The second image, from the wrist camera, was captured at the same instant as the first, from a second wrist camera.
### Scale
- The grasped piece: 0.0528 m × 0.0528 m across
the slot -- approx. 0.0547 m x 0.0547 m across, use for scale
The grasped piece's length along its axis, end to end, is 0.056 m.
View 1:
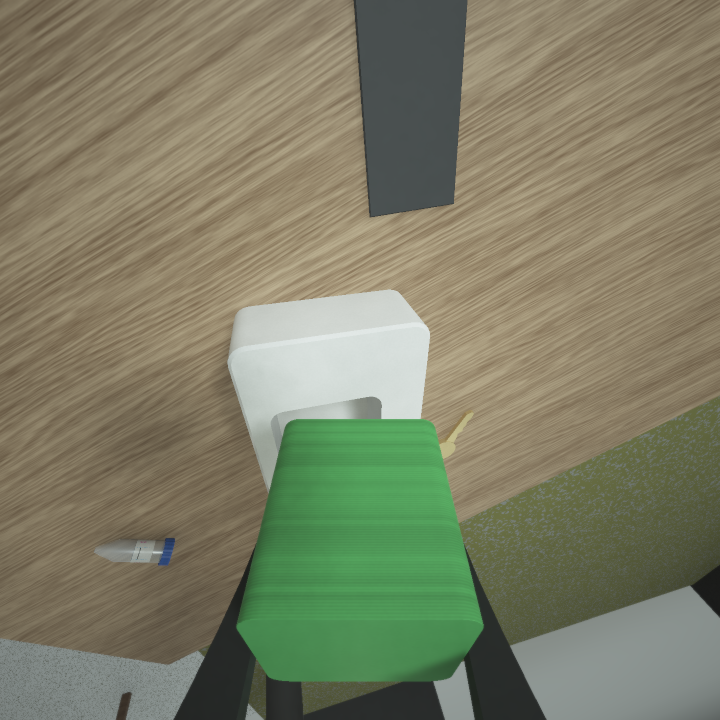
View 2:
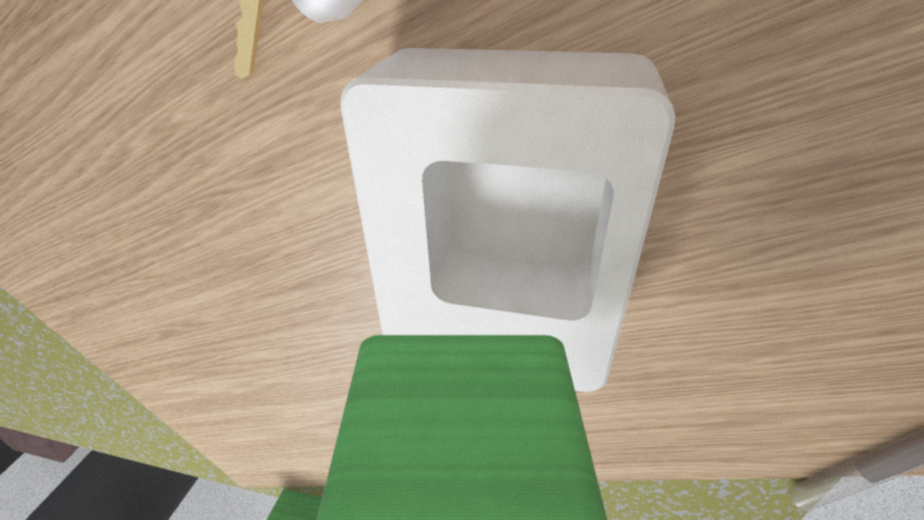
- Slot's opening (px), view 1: [331, 442]
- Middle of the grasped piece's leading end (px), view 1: [359, 466]
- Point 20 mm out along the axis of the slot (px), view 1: [337, 474]
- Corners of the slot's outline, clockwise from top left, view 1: [268, 414], [382, 394], [380, 464], [286, 485]
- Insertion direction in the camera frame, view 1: [-0.23, -0.56, 0.80]
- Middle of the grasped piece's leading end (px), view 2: [461, 400]
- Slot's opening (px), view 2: [510, 247]
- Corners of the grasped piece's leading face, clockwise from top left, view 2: [356, 334], [567, 334], [544, 452], [379, 452]
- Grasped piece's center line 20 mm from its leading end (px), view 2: [461, 468]
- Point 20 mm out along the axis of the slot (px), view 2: [500, 288]
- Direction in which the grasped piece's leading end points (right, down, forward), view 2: [0.00, -0.59, 0.81]
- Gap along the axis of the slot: 38.5 mm
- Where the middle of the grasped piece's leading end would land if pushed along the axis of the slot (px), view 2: [487, 309]
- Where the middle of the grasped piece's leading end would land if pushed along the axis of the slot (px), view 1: [341, 401]
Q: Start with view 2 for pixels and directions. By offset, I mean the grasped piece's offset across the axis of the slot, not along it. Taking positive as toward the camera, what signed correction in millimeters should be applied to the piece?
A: +28.4 mm
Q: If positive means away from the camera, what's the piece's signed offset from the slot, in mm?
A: +28.4 mm
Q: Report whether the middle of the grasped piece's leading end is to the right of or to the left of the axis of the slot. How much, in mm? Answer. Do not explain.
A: 2.1 mm left
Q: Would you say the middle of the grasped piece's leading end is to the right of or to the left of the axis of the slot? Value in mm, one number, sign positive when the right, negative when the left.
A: -2.1
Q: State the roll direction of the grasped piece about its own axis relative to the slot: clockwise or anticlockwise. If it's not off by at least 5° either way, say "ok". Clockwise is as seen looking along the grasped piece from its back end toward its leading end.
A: ok
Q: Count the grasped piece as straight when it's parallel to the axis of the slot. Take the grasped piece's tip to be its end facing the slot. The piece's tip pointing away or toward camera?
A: away
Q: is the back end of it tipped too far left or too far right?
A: right
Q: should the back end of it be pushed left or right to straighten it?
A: left
